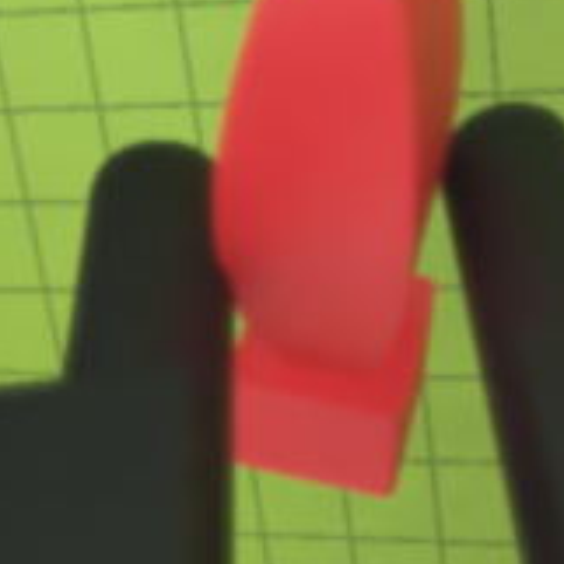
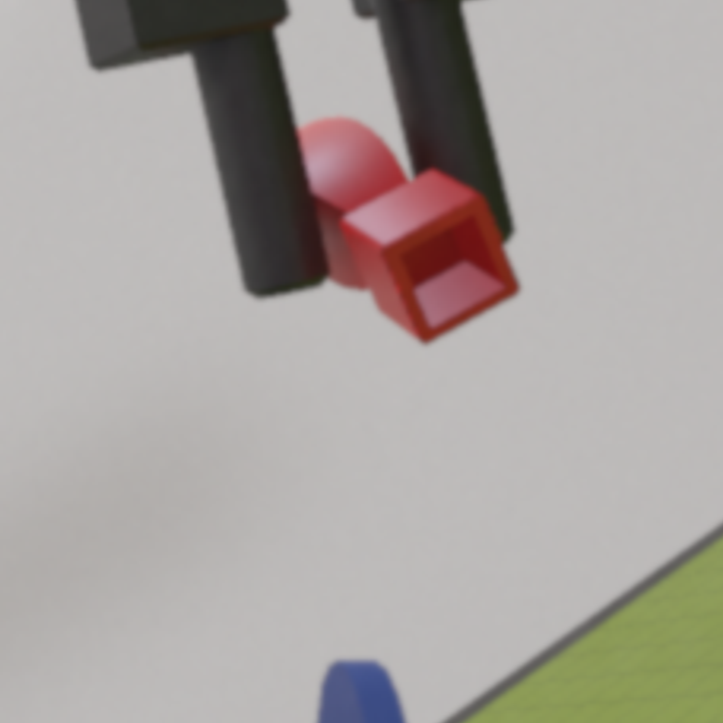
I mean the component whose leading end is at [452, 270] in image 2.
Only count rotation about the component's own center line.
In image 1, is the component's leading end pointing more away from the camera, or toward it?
Away
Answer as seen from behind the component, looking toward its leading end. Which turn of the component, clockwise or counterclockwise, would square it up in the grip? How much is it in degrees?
19° counterclockwise
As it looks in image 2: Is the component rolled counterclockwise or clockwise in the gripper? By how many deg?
19° counterclockwise
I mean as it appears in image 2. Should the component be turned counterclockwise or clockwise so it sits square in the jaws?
Clockwise
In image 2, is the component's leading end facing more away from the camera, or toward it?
Toward
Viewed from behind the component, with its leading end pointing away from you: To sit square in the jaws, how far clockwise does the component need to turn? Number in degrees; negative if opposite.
-19
